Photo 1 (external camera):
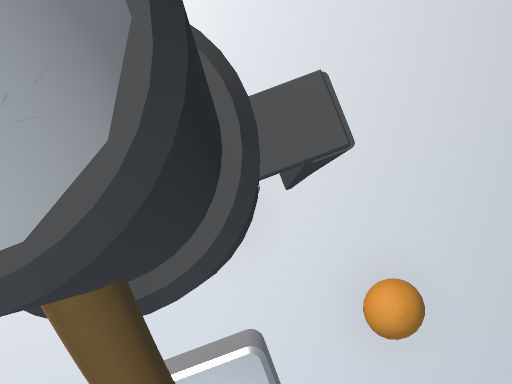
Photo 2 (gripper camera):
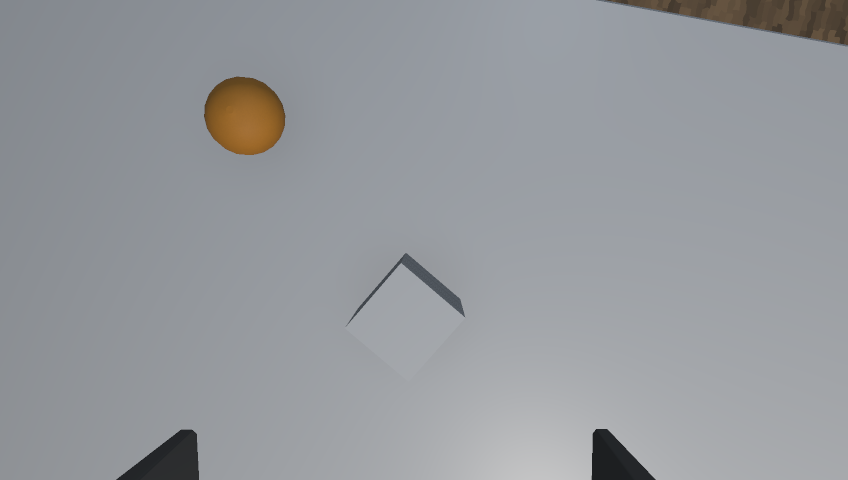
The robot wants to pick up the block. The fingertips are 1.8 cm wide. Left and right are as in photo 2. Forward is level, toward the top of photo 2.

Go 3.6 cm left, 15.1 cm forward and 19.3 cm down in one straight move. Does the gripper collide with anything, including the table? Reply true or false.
false
